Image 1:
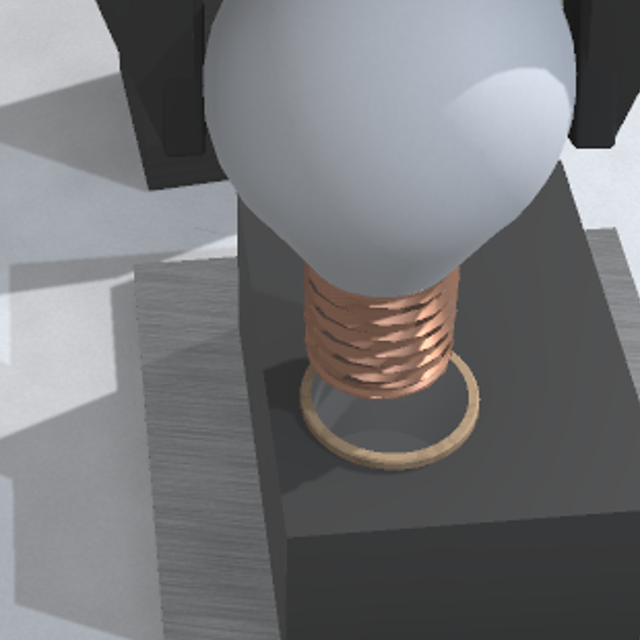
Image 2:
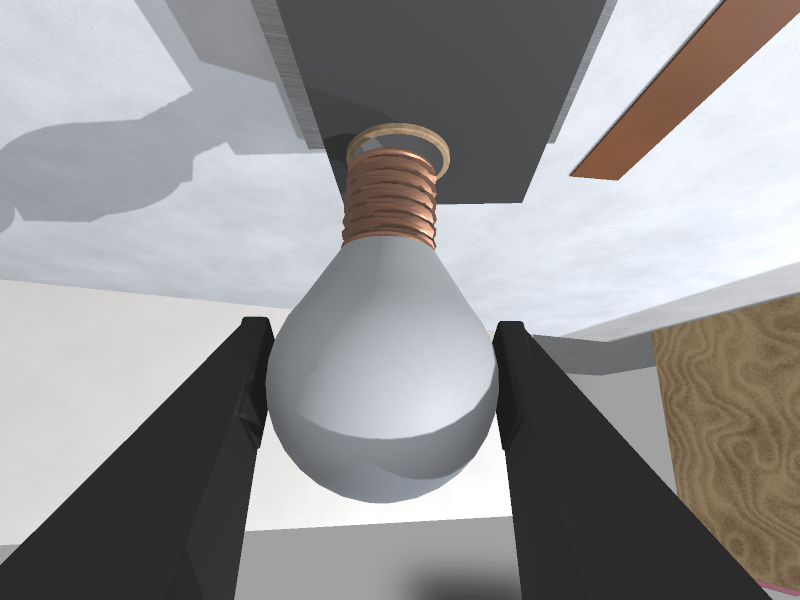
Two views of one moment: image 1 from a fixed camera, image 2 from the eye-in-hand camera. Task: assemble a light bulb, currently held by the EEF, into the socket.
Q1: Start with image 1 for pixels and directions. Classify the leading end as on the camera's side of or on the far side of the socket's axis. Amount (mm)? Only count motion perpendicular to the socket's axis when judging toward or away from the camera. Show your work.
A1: Image 1: leading end at (378, 348), socket at (389, 393)
Image 2: leading end at (391, 173), socket at (398, 163)
Let g be the gap along the axis, d the offset away from image 1's camera, and s the offset to the right in image 1
s ≈ -2.4 mm
In image 1 it looks 7.6 mm out along the axis: 0.66 g + 0.75 d = 7.6
In image 2 it looks 2.6 mm out along the axis: 0.82 g - 0.56 d + 0.08 s = 2.6
Solving: g = 6.4 mm, d = 4.5 mm
=> 4.5 mm to the far side
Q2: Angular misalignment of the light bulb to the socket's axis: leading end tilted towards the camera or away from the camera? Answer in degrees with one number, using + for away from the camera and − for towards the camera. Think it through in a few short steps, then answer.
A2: Leading end at (378, 348)
50 mm back along its center line: (385, 128)
If it were straight, that would be at (392, 128)
The difference has a component of 0.8 px towards the camera
At about 4.23 px/mm, that's 0.8 / 4.23 = 0.2 mm
Its tail end leans asin(0.2 / 50) = 0° that way
=> 0
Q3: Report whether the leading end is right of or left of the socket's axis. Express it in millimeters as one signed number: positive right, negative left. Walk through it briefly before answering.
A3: Leading end at (378, 348), socket at (389, 393)
Gap along the axis ≈ 6.4 mm
Pushed straight in, it lands at (376, 373)
Its miss has a component of 14.0 px left
Scale that way ≈ 5.76 px/mm
Offset = 14.0 / 5.76 = 2.4 mm
=> -2.4
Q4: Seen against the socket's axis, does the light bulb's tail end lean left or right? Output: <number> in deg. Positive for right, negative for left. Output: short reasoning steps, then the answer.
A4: Leading end at (378, 348)
50 mm back along its center line: (385, 128)
If it were straight, that would be at (392, 128)
The difference has a component of 7.0 px left
At about 6.53 px/mm, that's 7.0 / 6.53 = 1.1 mm
Its tail end leans asin(1.1 / 50) = 1° that way, so its leading end points right
=> -1
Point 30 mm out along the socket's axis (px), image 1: (398, 270)
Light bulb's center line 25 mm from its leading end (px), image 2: (388, 253)
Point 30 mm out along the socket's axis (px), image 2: (397, 255)
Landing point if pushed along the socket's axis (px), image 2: (392, 154)
